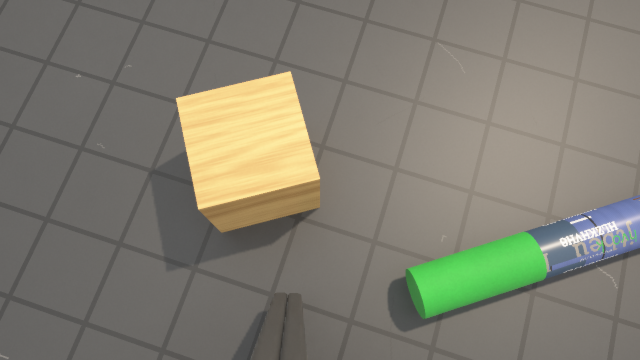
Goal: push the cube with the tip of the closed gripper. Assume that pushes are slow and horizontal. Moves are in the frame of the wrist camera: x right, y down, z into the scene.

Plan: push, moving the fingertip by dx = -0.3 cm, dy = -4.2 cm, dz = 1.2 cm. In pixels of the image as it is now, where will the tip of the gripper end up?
(281, 163)

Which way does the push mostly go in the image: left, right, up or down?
up

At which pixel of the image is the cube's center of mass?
(253, 157)

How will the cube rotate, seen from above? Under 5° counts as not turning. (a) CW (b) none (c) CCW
c
